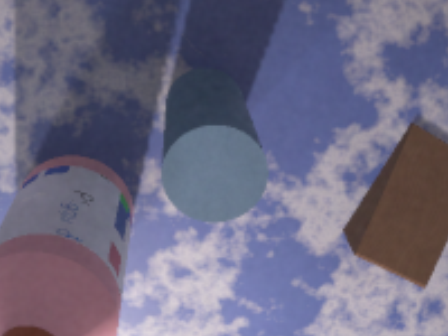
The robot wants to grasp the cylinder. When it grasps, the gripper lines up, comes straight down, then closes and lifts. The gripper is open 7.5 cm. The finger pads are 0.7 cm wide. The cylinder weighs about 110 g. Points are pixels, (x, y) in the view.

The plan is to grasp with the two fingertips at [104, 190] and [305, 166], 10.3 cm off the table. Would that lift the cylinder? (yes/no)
no
